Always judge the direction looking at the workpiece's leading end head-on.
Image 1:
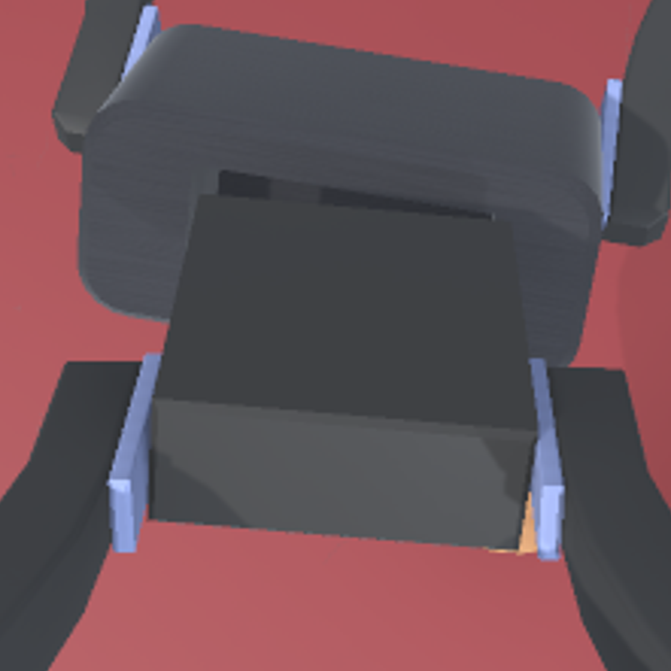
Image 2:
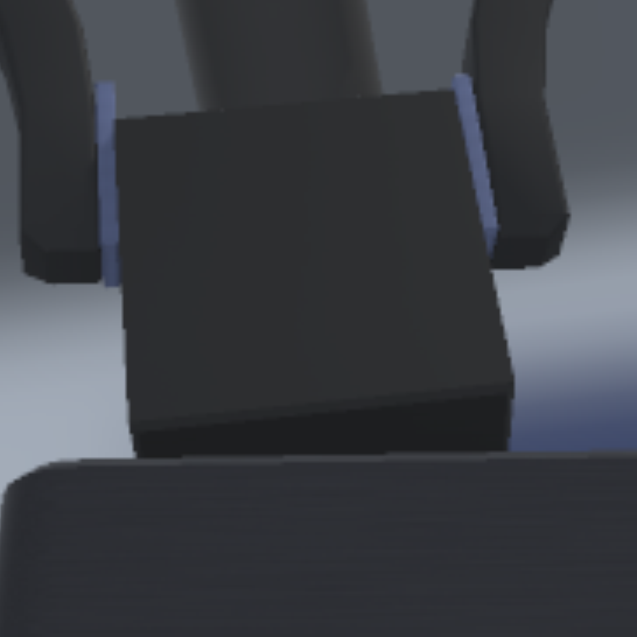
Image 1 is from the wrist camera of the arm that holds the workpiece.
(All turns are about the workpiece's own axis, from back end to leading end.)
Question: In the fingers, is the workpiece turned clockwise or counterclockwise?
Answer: Counterclockwise
